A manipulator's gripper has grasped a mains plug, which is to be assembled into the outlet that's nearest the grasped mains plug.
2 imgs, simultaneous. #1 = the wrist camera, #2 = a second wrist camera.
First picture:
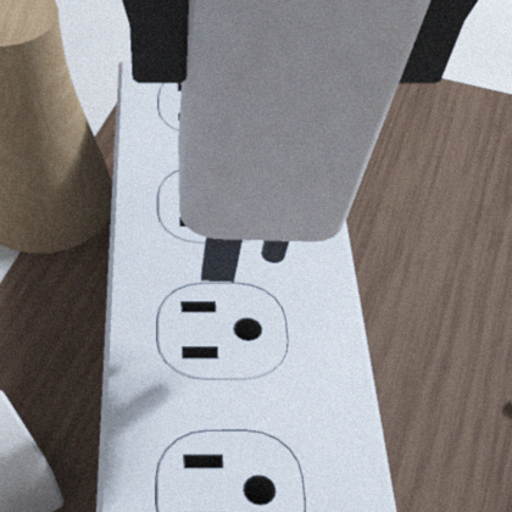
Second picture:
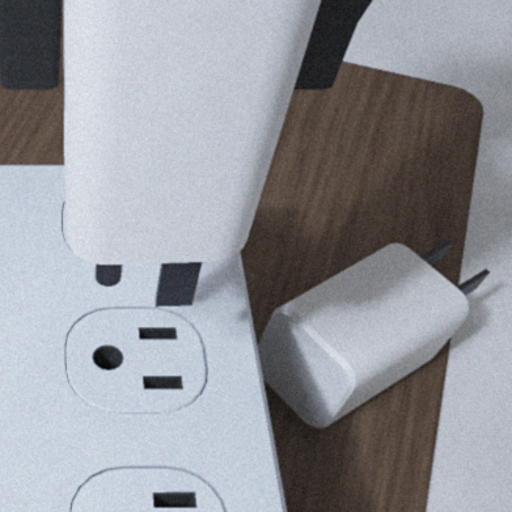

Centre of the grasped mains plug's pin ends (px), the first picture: (242, 255)
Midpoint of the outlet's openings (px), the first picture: (221, 329)
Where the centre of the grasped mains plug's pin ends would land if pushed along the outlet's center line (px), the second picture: (125, 357)
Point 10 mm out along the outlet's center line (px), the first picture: (225, 300)

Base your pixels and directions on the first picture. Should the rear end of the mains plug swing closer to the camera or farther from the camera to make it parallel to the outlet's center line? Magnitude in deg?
0°
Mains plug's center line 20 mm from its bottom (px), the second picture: (153, 182)
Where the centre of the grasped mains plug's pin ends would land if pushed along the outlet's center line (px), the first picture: (231, 329)

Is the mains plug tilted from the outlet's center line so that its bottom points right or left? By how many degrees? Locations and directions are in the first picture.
2° left

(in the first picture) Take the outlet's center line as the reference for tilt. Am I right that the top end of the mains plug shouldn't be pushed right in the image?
Yes
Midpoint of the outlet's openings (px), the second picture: (135, 357)
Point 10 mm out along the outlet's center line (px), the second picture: (142, 326)
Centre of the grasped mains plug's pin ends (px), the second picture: (141, 277)
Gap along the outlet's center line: 23.2 mm

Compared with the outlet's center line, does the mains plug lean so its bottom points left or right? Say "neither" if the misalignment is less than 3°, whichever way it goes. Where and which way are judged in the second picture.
neither

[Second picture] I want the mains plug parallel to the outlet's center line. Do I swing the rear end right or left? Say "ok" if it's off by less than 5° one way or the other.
ok
